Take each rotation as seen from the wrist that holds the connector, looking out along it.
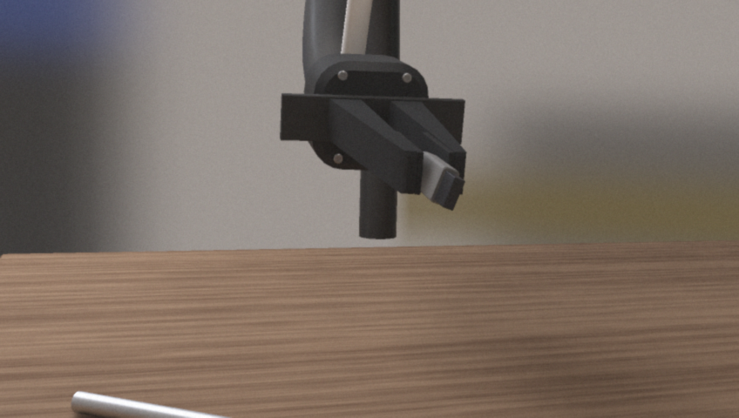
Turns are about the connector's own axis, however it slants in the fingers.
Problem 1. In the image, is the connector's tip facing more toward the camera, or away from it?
Toward

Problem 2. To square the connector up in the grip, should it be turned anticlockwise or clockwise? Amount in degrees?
Clockwise, 19.0 degrees
